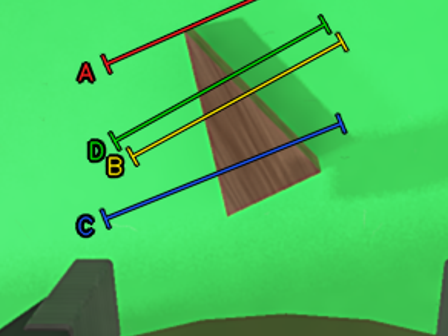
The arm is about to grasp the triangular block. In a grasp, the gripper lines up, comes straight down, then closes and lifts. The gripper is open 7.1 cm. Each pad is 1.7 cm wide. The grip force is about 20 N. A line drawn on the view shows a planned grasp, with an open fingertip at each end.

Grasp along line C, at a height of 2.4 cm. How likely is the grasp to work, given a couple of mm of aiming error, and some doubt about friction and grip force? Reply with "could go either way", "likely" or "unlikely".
unlikely
